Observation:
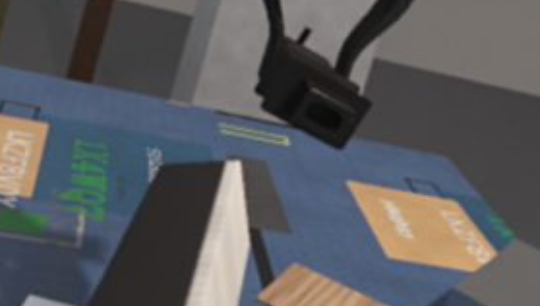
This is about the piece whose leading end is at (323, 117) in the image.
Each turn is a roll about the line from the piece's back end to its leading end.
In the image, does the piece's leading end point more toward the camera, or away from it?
toward
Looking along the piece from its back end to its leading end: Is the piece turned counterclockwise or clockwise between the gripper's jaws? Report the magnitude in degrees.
counterclockwise, 16°
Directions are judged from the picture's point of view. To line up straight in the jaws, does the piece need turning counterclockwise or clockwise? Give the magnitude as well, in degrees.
counterclockwise, 16°
